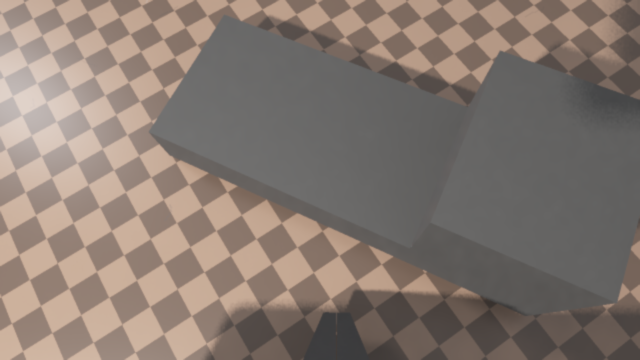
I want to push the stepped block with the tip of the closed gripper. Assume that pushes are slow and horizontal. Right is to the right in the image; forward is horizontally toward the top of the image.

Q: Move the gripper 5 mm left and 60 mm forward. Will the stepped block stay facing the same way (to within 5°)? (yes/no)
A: no

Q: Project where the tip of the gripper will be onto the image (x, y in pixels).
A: [316, 118]
